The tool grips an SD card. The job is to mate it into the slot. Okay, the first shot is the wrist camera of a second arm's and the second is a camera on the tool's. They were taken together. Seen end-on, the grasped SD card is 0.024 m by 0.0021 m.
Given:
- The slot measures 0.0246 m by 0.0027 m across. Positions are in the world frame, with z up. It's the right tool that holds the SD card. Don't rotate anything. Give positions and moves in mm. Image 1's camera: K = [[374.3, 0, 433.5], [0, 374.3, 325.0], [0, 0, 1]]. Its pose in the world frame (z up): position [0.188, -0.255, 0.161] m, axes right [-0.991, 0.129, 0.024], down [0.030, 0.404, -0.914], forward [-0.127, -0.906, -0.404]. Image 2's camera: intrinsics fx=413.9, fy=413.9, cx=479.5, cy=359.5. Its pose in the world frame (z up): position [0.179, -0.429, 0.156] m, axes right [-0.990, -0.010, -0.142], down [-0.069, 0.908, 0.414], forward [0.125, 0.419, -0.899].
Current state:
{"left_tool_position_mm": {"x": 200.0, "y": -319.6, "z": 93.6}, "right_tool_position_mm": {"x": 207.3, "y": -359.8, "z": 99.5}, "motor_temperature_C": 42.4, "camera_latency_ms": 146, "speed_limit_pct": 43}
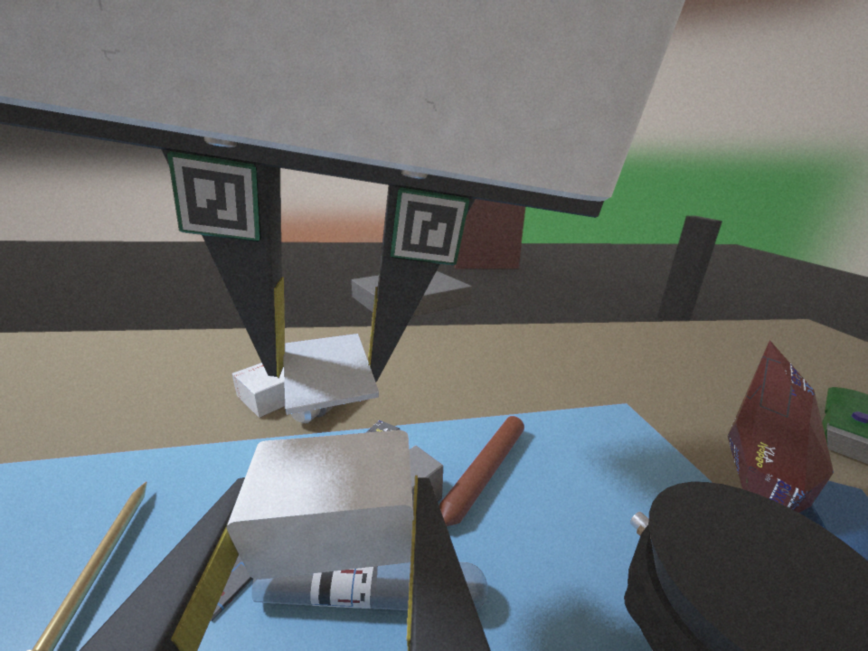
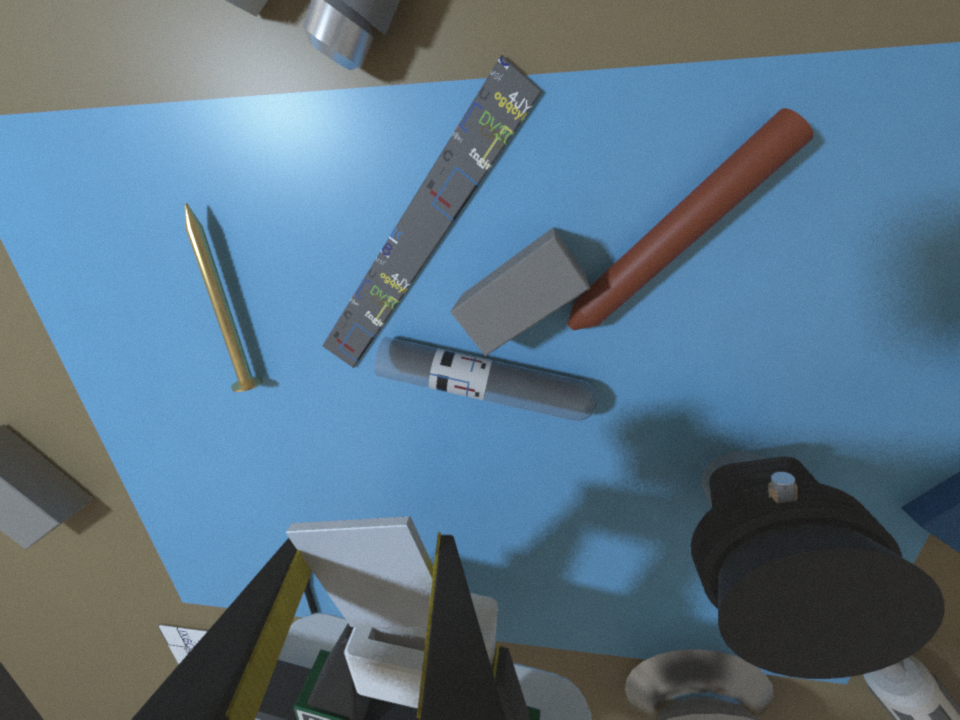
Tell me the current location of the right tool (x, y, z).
{"x": 207.3, "y": -359.8, "z": 99.5}
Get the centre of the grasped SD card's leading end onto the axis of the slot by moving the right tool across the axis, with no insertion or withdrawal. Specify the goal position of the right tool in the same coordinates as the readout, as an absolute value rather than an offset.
{"x": 205.5, "y": -360.1, "z": 97.1}
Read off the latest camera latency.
146 ms
